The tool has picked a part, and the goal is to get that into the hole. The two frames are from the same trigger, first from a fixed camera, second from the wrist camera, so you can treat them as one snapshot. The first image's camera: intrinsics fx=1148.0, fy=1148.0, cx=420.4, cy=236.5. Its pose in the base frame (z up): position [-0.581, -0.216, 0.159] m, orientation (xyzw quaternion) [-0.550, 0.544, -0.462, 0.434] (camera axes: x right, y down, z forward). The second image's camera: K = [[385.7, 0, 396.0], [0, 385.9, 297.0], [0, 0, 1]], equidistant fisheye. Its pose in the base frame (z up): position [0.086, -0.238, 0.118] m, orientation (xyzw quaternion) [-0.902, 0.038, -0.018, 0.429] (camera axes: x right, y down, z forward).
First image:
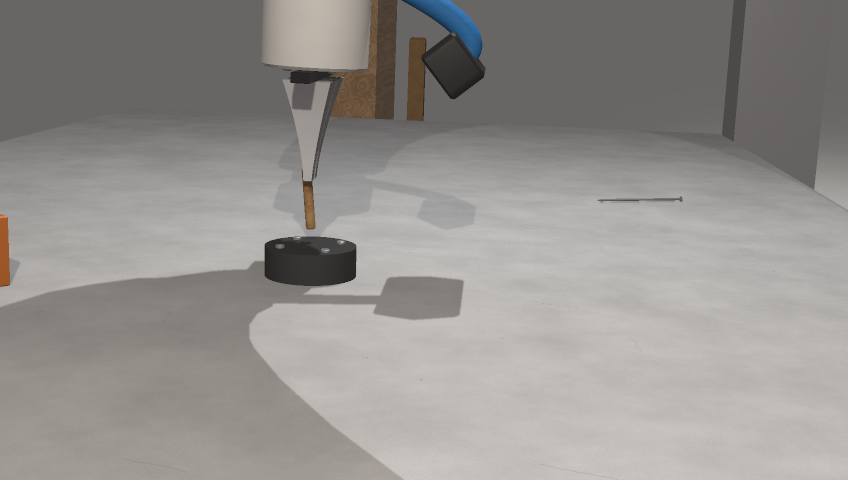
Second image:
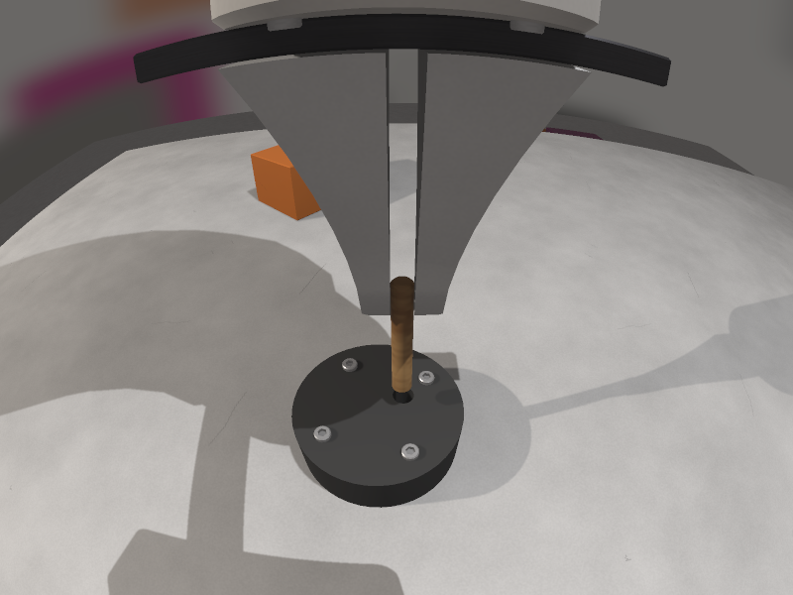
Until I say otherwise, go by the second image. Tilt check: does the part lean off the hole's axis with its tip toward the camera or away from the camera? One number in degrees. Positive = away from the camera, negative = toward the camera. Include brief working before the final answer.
If it were straight, the part would be seen about 38° from end-on
It's seen about 43° from end-on
Its upper end leans 43 - 38 = 5° away from the camera, so its tip points toward the camera
So: -5

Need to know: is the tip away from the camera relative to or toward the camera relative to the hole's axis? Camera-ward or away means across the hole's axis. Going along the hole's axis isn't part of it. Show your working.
The second image: tip at [401, 386], hole at [403, 394]
The first image: tip at [310, 228], hole at [305, 242]
Let g be the gap along the axis, d the offset away from the second image's camera, and s the offset to the right in the second image
s ≈ -0.5 mm
In the second image it looks 2.4 mm out along the axis: 0.59 g + 0.8 d = 2.4
In the first image it looks 8.1 mm out along the axis: 0.98 g + 0.04 d + 0.2 s = 8.1
Solving: g = 8.5 mm, d = -3.3 mm
So: toward

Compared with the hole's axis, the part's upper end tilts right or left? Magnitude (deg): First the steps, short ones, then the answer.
Tip at [401, 386]
30 mm back along its center line: [402, 304]
If it were straight, that would be at [403, 311]
The difference has a component of 1.0 px left
At about 4.06 px/mm, that's 1.0 / 4.06 = 0.2 mm
Its upper end leans asin(0.2 / 30) = 0° that way
So: 0 degrees
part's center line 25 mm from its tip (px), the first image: [307, 187]
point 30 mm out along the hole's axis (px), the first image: [306, 192]
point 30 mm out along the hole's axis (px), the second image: [404, 327]
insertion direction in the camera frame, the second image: [0.00, 0.78, 0.63]
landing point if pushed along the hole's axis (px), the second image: [401, 403]
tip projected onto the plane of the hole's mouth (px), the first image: [310, 242]

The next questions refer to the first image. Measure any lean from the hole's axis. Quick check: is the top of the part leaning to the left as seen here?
Yes.

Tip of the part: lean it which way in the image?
Left
